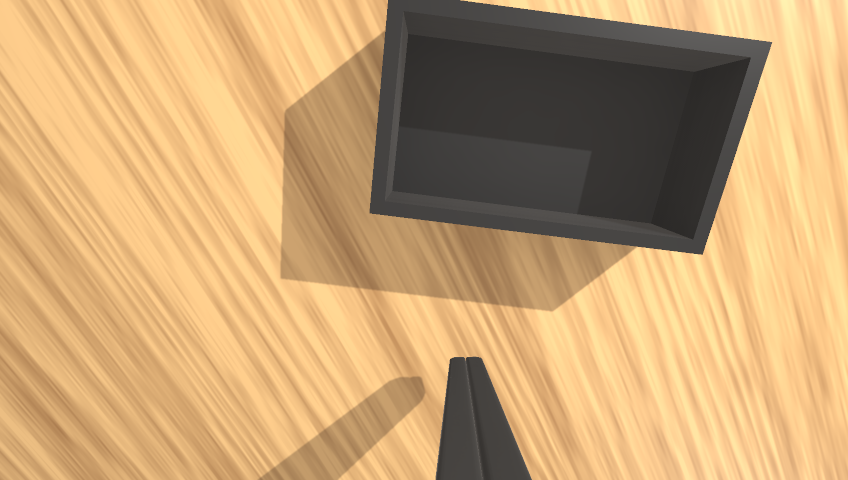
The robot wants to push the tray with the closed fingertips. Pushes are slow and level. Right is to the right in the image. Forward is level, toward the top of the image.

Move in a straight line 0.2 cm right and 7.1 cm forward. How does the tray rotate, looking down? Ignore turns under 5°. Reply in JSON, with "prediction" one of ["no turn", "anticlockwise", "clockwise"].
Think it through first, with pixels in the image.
The push goes from [465, 367] to [477, 158].
In the image, it goes mostly up.
The center of mass is at [541, 133].
The push's line passes left of the center of mass.
Pushing up, left of the center of mass, turns it clockwise.
Answer: {"prediction": "clockwise"}
